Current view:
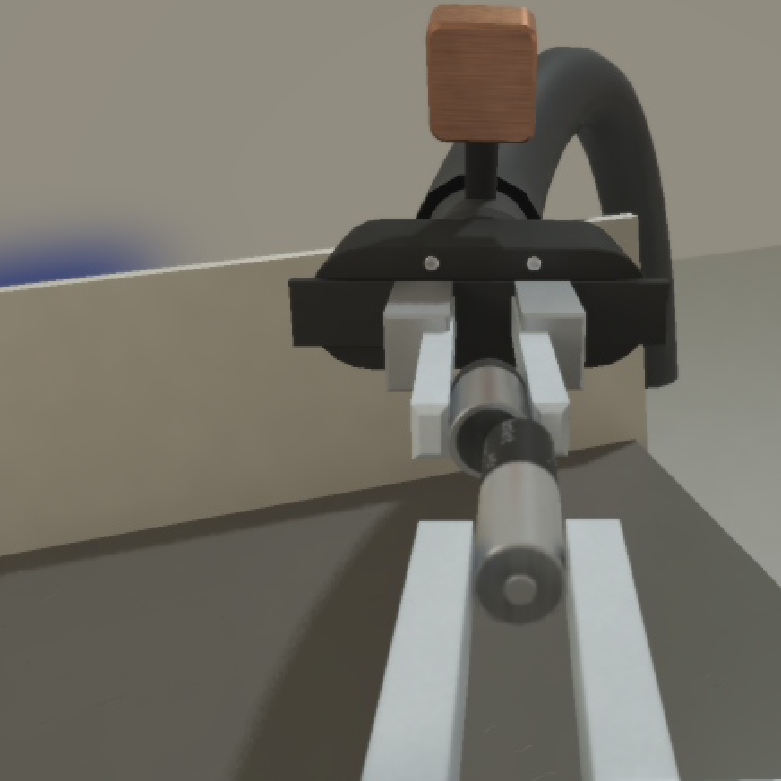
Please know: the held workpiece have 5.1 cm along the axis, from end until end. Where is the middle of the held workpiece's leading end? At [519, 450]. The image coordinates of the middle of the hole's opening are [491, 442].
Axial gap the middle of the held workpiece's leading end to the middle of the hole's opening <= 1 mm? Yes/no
No
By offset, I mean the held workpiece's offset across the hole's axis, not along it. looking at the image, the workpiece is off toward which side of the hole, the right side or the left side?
the right side
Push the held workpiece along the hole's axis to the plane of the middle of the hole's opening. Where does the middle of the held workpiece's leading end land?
[516, 427]
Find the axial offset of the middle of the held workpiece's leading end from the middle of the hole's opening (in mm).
11.9
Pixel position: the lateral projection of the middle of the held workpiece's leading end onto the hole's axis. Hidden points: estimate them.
[493, 465]
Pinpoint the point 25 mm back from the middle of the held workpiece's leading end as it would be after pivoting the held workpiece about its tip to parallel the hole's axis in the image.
[527, 507]
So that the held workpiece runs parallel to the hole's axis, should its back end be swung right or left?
Right
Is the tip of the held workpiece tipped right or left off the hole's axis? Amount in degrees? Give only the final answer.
3.0 deg right
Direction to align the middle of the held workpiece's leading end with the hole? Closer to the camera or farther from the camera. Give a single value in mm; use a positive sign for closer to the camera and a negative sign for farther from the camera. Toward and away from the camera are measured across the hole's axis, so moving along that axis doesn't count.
-2.7
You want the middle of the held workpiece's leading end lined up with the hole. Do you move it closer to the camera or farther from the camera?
Farther
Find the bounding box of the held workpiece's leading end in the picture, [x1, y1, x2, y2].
[484, 417, 554, 482]
